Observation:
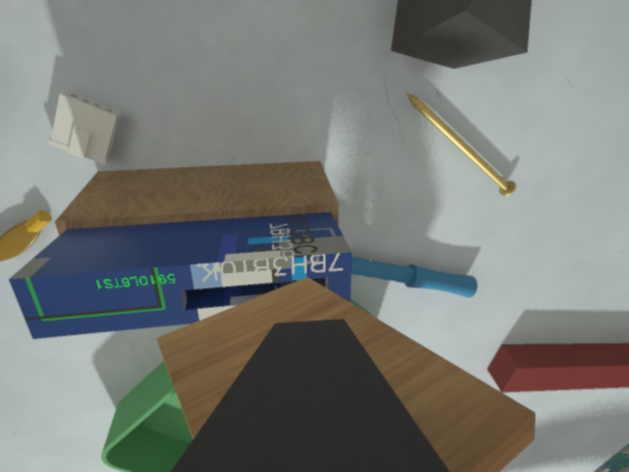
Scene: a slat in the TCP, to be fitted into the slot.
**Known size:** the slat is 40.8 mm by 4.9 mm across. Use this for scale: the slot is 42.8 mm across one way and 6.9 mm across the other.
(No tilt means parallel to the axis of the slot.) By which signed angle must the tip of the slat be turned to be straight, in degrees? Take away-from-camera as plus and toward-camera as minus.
-11.8°

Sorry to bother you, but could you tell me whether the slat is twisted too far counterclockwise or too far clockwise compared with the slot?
Counterclockwise

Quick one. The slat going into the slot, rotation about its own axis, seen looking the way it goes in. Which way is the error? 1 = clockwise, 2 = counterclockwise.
2

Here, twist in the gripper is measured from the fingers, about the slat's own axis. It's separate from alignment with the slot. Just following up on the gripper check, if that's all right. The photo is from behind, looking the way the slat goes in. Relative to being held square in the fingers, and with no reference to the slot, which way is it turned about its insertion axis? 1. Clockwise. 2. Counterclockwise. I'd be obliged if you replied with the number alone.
1

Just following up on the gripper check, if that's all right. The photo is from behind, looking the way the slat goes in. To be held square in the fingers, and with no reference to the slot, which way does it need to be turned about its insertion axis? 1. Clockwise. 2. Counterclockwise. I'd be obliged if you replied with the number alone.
2

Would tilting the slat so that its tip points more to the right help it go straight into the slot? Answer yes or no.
yes

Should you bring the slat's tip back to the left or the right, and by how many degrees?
The right, 21.7°

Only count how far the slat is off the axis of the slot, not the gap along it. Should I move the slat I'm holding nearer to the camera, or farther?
I should move it farther.

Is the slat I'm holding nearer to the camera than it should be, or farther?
It's nearer than it should be.

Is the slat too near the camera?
Yes

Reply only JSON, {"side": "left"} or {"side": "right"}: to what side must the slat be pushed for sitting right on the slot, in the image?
{"side": "right"}

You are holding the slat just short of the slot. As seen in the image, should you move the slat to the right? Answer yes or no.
Yes
